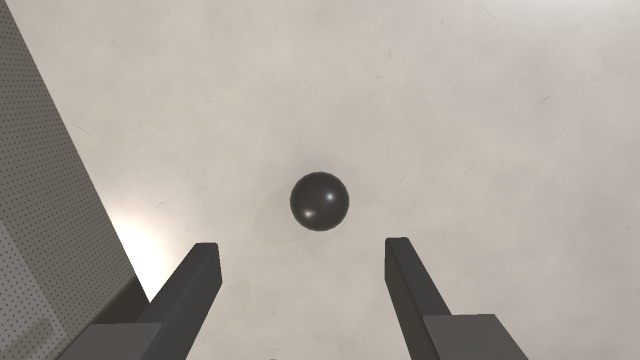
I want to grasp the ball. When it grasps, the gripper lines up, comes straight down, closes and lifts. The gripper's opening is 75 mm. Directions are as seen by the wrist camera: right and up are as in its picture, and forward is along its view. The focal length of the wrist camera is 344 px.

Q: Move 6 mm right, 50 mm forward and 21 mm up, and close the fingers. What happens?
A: It slips out of the fingers as they lift.

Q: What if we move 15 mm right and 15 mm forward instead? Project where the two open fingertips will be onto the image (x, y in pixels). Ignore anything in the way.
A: [258, 255] and [407, 251]

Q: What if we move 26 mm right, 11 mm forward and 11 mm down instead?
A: [280, 279] and [432, 275]

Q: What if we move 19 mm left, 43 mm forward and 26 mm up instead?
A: [210, 200] and [338, 196]

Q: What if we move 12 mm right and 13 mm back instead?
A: [240, 270] and [418, 265]

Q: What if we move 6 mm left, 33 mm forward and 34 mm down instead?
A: [227, 309] and [361, 306]

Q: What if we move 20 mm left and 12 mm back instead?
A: [167, 269] and [343, 264]

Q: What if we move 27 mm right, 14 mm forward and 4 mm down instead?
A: [282, 264] and [432, 260]

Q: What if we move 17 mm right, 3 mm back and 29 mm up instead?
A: [257, 199] and [424, 194]
